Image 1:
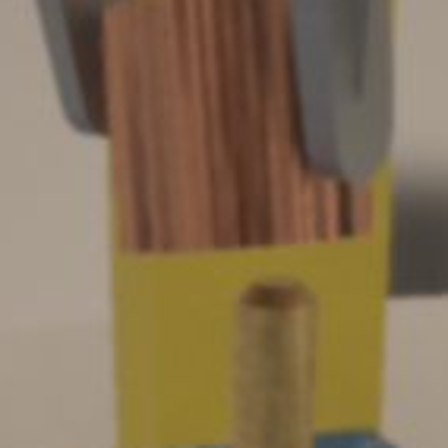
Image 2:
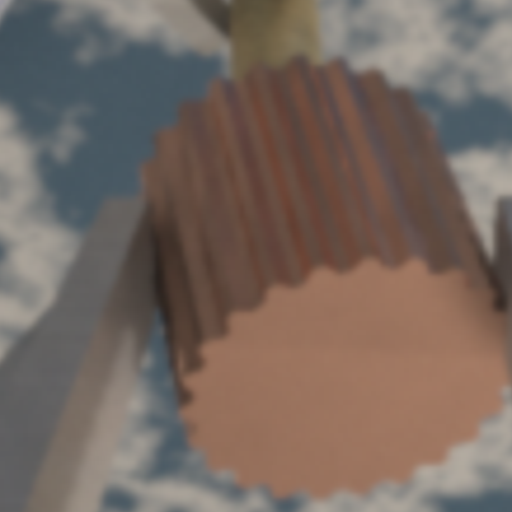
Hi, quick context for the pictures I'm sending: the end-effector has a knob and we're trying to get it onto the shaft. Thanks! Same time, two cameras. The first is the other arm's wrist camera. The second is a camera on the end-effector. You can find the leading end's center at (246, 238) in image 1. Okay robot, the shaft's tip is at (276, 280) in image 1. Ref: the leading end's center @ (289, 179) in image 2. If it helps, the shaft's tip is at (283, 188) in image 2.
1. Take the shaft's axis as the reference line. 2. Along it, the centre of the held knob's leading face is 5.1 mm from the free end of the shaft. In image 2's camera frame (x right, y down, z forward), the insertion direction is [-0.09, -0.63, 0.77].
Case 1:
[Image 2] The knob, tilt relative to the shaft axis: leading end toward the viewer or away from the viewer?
toward

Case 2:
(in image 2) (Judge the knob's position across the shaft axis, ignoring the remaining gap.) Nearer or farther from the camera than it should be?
nearer

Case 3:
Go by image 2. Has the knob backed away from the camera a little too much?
No
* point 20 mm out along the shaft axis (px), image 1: (282, 83)
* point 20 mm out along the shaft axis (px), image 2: (293, 351)
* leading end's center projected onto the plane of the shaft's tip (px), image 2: (287, 142)
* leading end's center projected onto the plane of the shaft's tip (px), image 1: (245, 289)
